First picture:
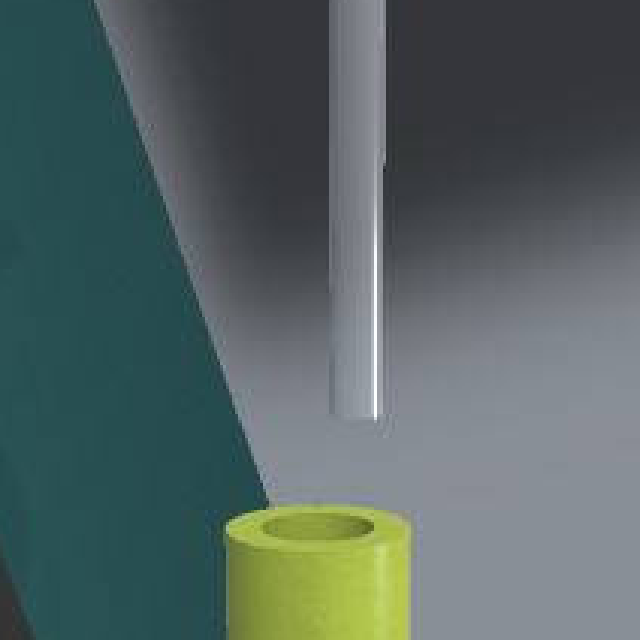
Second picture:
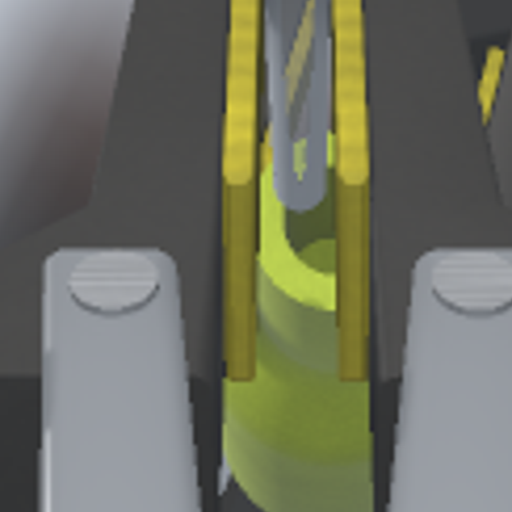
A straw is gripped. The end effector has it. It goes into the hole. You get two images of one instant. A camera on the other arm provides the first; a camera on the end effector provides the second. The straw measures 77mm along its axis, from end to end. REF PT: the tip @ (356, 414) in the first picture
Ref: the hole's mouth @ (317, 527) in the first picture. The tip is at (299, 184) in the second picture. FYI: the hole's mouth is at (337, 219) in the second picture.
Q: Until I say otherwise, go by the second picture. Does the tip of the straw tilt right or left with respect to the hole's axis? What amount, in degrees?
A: 0 degrees
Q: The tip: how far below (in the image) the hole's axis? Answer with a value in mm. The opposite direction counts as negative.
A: -0.7
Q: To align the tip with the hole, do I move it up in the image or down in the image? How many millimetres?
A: 0.7 mm down
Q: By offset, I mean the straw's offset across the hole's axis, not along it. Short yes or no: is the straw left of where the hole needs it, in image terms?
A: Yes
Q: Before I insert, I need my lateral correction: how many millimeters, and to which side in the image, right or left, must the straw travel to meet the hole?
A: 3.6 mm, right
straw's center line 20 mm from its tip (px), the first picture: (356, 192)
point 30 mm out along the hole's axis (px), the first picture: (315, 199)
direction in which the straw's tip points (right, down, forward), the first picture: [0.00, 0.98, 0.22]
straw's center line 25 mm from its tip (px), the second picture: (298, 107)
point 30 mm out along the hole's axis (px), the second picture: (341, 133)
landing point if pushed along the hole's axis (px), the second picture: (300, 213)
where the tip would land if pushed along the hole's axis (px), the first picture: (357, 525)
